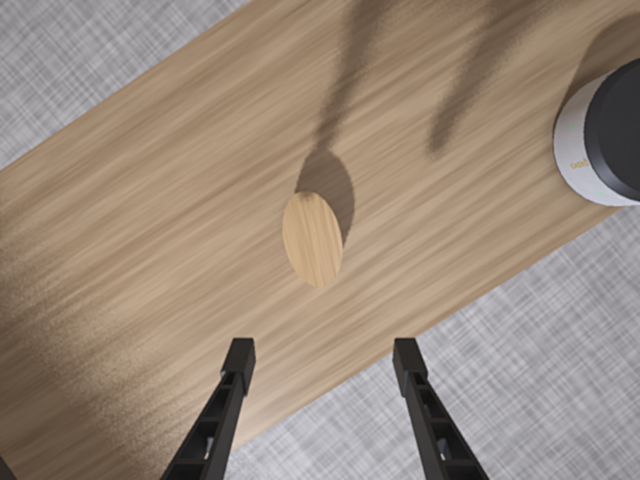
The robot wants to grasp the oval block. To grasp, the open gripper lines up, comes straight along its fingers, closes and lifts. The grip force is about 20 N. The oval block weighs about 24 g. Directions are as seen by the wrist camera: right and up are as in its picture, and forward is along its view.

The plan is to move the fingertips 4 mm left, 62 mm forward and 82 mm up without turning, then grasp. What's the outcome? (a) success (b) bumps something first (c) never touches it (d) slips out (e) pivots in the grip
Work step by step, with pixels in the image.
Open fingertips: (268, 182) and (364, 182)
Their height above the table: 22 mm
Way in: clear.
The fingers overlap it by 5 mm from their tips.
They meet a corner or a slope.
That's too steep for friction to hold.
Answer: d

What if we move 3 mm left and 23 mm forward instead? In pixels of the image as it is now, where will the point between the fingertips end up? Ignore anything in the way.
(318, 334)

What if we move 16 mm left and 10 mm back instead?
(284, 358)
